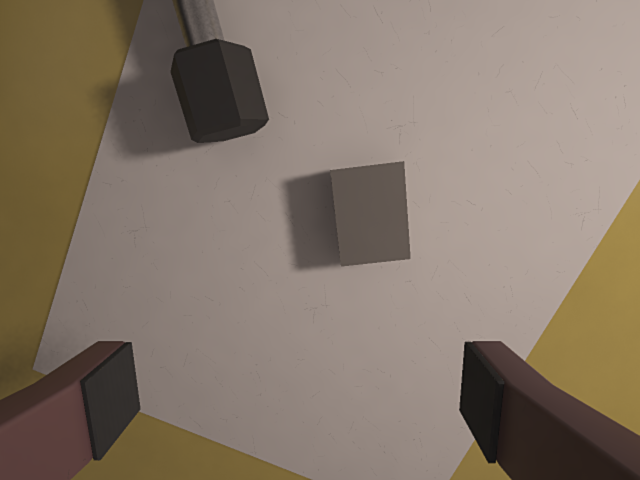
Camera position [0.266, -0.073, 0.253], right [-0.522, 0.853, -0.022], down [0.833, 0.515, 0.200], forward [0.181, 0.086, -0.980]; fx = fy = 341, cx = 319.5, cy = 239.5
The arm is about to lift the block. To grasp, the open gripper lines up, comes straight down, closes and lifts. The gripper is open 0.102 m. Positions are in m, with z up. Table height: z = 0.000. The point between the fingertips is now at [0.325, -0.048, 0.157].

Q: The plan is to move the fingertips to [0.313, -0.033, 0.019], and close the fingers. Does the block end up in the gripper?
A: Yes.

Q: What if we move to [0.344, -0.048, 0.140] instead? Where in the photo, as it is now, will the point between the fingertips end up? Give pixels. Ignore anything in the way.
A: [274, 388]

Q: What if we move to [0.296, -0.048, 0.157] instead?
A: [346, 302]
